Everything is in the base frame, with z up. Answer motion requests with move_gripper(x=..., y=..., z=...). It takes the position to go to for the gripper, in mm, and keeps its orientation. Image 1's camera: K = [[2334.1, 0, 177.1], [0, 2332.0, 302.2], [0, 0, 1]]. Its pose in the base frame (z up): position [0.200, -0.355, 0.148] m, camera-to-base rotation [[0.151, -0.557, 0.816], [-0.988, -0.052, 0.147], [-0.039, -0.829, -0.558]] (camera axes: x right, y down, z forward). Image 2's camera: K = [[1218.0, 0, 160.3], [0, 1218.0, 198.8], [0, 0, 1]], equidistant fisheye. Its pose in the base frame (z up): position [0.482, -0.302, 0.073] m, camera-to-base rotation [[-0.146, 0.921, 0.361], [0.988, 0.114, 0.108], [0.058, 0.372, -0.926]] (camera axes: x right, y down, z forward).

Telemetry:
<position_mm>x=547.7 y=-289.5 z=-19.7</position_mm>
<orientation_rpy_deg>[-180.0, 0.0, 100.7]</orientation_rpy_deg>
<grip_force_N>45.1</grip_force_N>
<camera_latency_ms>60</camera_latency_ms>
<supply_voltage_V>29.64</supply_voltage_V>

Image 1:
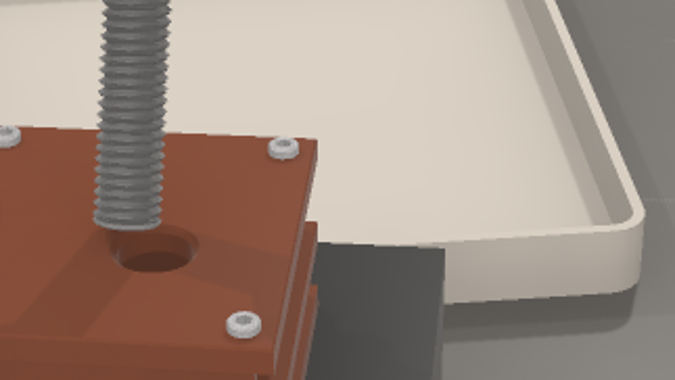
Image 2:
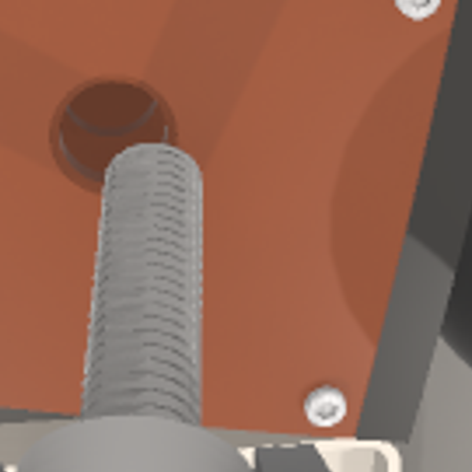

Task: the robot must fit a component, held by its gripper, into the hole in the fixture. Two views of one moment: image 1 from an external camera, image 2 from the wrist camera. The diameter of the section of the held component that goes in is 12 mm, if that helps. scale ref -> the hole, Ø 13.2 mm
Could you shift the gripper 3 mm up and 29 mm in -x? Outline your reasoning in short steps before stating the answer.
Now at x=547.7 y=-289.5 z=-19.7
Move by x=-29.0 y=0.0 z=3.0
x: 547.7 - 29.0 = 518.7
y: -289.5 + 0.0 = -289.5
z: -19.7 + 3.0 = -16.7
Final answer: move_gripper(x=518.7, y=-289.5, z=-16.7)

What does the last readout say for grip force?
45.1 N
